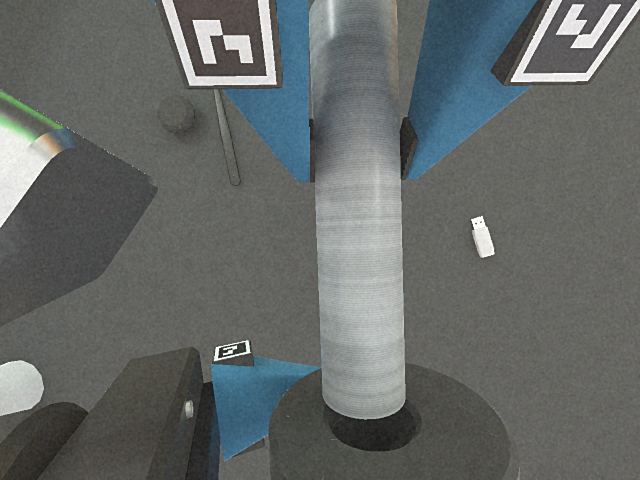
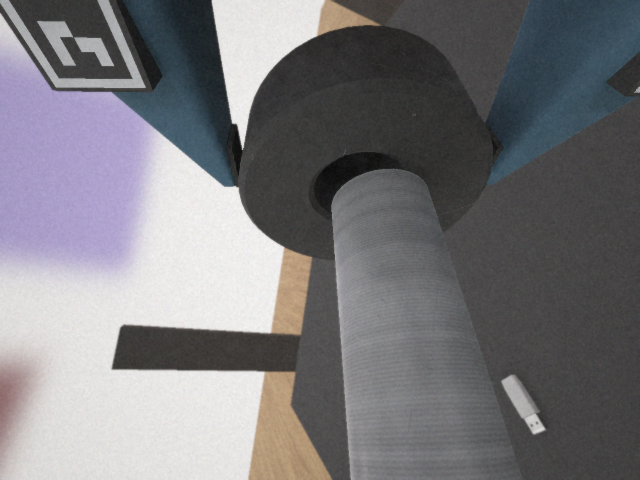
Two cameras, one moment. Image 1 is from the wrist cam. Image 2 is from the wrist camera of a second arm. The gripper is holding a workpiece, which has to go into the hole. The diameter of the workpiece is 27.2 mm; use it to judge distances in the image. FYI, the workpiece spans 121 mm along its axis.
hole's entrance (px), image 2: (360, 193)
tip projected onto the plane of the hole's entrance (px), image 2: (376, 192)
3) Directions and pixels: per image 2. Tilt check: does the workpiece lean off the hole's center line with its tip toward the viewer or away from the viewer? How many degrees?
0 deg
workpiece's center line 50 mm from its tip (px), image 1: (358, 243)
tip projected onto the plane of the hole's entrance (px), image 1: (363, 406)
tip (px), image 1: (363, 392)
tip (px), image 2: (379, 204)
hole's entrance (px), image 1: (370, 414)
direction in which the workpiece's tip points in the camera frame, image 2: [-0.03, -0.83, 0.55]
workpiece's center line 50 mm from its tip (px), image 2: (417, 407)
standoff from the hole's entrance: 5 mm
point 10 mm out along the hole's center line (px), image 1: (370, 383)
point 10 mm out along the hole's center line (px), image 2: (365, 220)
